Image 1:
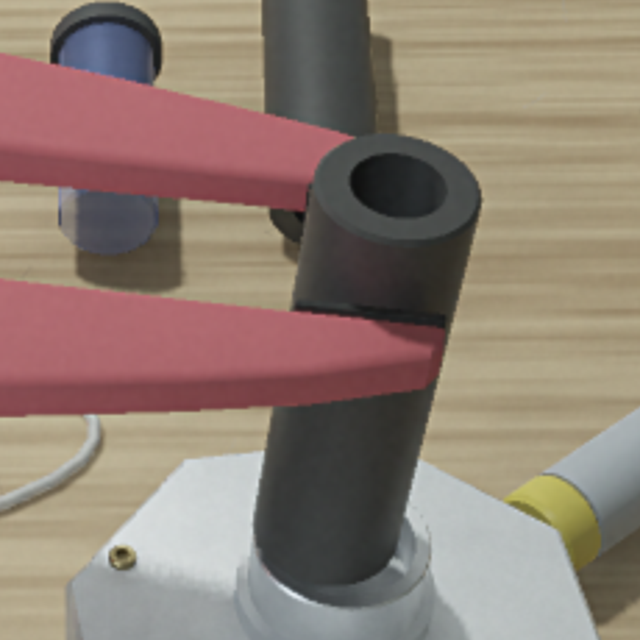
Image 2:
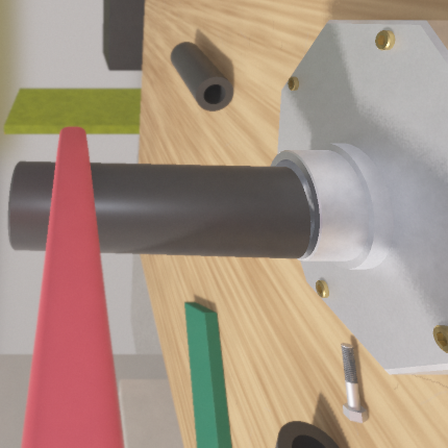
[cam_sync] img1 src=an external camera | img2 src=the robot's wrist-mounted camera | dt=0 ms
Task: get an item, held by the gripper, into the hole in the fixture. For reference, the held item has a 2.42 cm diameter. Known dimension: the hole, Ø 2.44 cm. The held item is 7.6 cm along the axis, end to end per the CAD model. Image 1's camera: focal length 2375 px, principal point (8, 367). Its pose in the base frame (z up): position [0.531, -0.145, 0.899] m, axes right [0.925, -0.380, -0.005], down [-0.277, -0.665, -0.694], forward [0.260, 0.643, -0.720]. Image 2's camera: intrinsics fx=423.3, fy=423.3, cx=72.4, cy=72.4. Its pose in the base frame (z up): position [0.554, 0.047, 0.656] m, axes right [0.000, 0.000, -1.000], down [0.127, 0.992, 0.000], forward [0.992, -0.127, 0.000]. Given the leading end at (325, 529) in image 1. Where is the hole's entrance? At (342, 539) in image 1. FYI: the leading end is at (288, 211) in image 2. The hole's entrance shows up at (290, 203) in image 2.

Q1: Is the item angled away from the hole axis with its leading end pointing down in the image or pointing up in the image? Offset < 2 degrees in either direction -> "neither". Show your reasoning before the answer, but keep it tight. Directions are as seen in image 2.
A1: Leading end at (288, 211)
50 mm back along its center line: (107, 206)
If it were straight, that would be at (107, 211)
The difference has a component of 4.6 px up in the image
At about 3.76 px/mm, that's 4.6 / 3.76 = 1.2 mm
Its back end leans asin(1.2 / 50) = 1° that way, so its leading end points down in the image
Answer: neither

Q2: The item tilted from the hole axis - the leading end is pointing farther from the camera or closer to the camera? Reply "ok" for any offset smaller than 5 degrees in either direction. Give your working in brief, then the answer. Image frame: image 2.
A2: If it were straight, the item would be seen about 64° from end-on
It's seen about 66° from end-on
Its back end leans 66 - 64 = 2° farther from the camera, so its leading end points closer to the camera
Answer: ok

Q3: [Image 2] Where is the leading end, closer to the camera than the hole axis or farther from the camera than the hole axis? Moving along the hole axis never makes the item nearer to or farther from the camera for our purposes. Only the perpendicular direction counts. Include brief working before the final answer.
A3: Image 2: leading end at (288, 211), hole at (290, 203)
Image 1: leading end at (325, 529), hole at (342, 539)
Let g be the gap along the axis, d the offset away from image 2's camera, and s the offset downward in image 2
s ≈ 2.1 mm
In image 2 it looks 0.7 mm out along the axis: 0.9 g + 0.44 d = 0.7
In image 1 it looks -3.0 mm across the axis (right is positive): 0.71 d - 0.7 s = -3.0
Solving: g = 1.8 mm, d = -2.2 mm
Answer: closer

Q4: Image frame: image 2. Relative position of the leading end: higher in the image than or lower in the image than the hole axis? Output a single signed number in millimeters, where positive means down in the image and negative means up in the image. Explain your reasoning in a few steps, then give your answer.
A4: Leading end at (288, 211), hole at (290, 203)
Gap along the axis ≈ 1.9 mm
Pushed straight in, it lands at (295, 211)
Its miss has a component of 7.9 px down in the image
Scale that way ≈ 3.79 px/mm
Offset = 7.9 / 3.79 = 2.1 mm
Answer: 2.1
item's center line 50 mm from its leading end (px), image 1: (370, 314)
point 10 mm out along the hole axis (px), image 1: (348, 499)
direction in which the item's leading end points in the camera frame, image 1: [-0.04, 0.69, 0.72]
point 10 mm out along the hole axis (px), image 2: (254, 203)
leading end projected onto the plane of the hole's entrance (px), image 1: (324, 536)
